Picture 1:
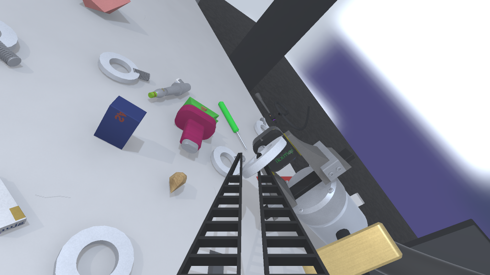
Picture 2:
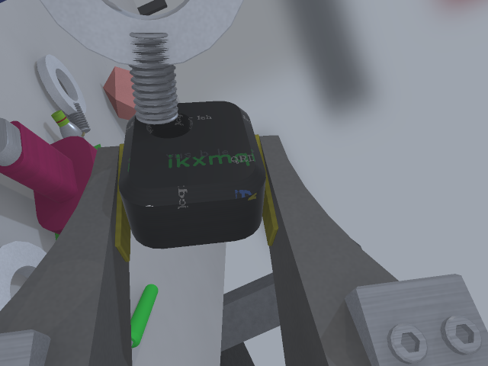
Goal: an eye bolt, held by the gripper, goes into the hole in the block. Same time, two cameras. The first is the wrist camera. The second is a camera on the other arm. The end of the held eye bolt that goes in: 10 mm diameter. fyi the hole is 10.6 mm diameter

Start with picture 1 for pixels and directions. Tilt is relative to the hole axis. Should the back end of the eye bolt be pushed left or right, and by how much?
Right, 2.2°

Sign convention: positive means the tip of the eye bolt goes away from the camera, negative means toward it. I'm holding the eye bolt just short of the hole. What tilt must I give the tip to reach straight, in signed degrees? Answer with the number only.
-10.8

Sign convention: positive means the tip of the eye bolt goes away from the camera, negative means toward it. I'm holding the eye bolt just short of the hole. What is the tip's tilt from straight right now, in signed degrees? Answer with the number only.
10.8
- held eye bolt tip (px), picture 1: (263, 150)
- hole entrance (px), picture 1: (267, 150)
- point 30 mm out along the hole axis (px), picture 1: (270, 162)
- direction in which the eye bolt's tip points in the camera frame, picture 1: [0.09, -0.09, 0.99]
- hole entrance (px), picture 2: (169, 124)
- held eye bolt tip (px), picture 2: (157, 116)
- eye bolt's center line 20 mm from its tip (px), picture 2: (148, 24)
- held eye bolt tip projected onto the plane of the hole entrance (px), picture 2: (158, 120)
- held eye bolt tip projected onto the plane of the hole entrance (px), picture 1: (263, 150)

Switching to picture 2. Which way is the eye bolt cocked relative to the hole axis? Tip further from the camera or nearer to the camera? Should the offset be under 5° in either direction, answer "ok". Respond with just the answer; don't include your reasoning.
nearer

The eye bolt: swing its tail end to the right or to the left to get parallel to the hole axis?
left

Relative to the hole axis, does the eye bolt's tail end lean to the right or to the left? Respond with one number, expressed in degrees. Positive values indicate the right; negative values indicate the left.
3.3
